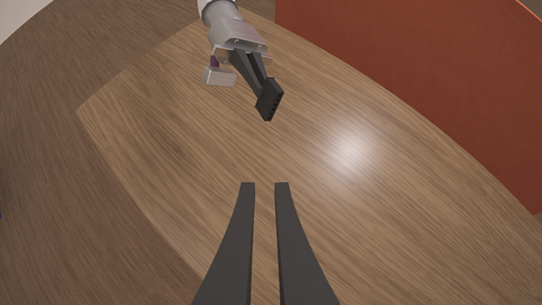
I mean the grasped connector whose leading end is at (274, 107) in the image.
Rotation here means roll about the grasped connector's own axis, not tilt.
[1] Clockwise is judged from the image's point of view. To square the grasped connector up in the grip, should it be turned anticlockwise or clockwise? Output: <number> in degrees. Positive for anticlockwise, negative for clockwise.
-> -6
